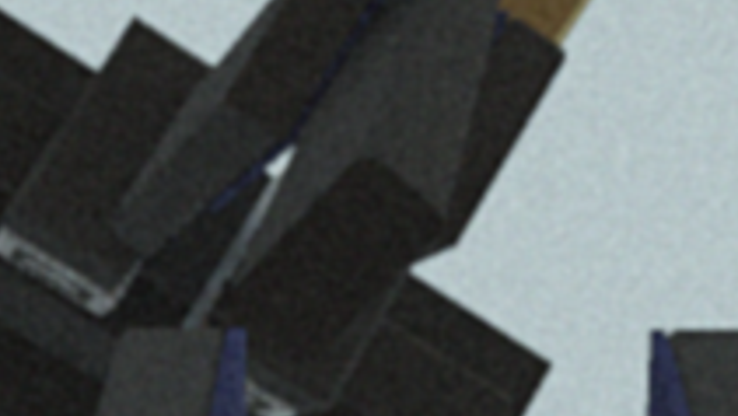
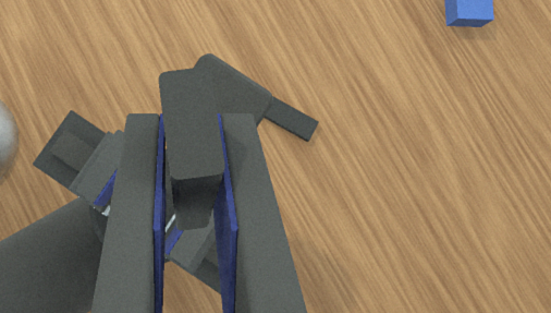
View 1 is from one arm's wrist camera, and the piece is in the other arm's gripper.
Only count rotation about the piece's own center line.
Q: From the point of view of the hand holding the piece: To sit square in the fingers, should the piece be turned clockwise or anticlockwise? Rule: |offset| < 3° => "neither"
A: Clockwise
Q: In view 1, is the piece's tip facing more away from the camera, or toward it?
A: Toward
